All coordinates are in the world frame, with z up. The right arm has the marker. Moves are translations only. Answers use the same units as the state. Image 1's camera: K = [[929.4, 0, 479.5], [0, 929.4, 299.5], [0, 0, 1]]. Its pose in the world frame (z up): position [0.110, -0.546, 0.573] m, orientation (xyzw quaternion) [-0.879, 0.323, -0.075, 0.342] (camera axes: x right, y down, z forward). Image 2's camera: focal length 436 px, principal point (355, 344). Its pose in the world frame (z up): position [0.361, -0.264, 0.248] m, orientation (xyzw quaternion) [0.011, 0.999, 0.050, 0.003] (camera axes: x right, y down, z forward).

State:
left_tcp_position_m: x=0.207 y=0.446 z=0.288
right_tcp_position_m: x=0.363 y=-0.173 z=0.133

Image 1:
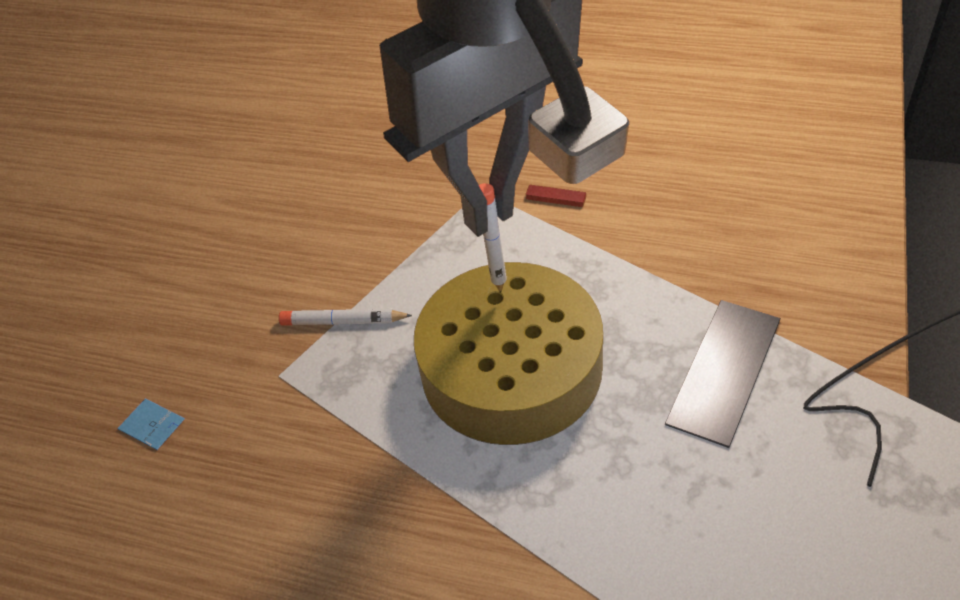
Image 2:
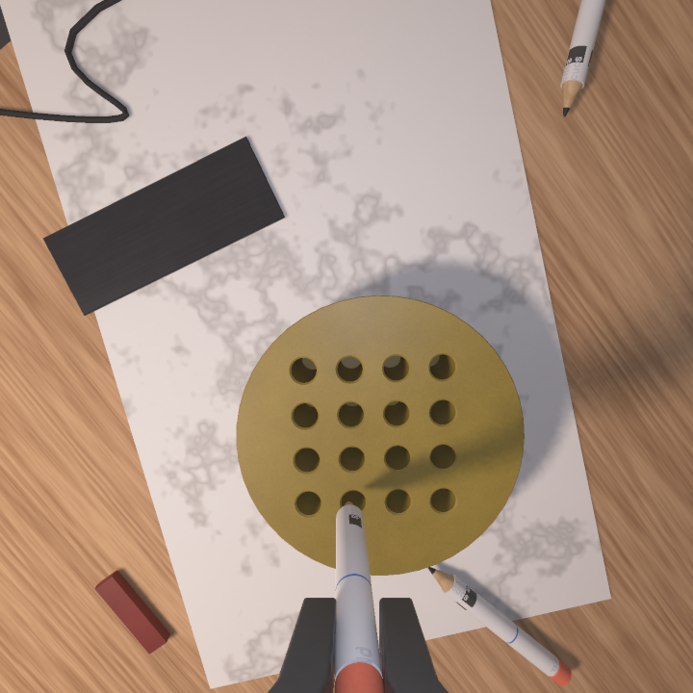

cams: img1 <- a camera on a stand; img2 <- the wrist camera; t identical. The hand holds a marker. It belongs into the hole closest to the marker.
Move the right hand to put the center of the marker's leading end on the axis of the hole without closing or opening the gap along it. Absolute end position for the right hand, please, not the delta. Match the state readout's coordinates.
x=0.361 y=-0.168 z=0.133
